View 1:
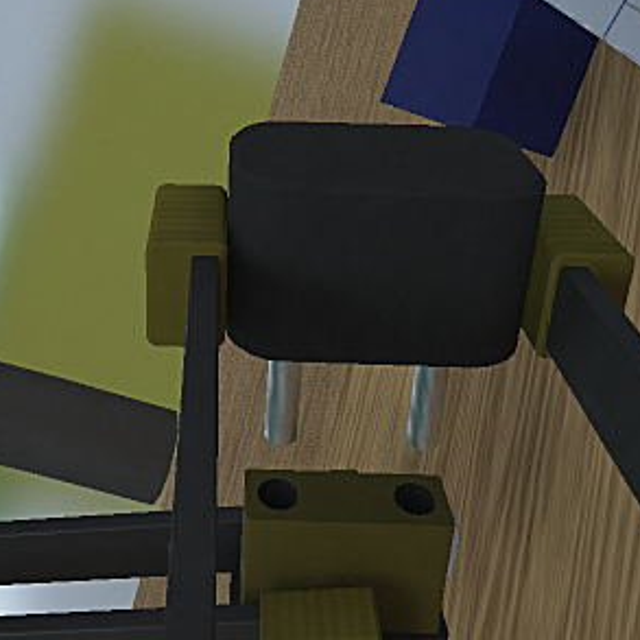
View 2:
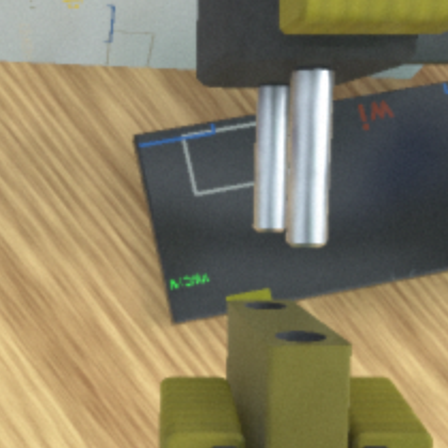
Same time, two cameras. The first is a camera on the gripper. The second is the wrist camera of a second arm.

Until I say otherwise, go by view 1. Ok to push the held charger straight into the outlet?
Yes. It's lined up and straight, so push it straight in.
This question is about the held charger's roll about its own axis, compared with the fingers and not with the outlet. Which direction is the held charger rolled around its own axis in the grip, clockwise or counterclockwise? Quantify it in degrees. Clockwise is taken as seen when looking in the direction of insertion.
0°
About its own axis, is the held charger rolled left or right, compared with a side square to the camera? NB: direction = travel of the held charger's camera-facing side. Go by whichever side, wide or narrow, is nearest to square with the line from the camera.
Right
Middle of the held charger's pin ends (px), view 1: (351, 439)
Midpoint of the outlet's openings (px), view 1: (346, 496)
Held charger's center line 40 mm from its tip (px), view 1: (379, 168)
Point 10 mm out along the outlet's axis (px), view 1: (352, 438)
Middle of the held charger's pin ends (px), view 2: (286, 237)
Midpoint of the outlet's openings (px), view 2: (281, 319)
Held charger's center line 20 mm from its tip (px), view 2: (291, 67)
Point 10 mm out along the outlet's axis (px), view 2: (283, 238)
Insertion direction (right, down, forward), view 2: [0.01, 0.99, 0.17]
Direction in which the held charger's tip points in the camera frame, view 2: [0.00, 0.99, 0.17]
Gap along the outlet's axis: 10 mm
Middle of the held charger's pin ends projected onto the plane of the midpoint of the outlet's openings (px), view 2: (283, 319)
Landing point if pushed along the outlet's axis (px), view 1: (345, 497)
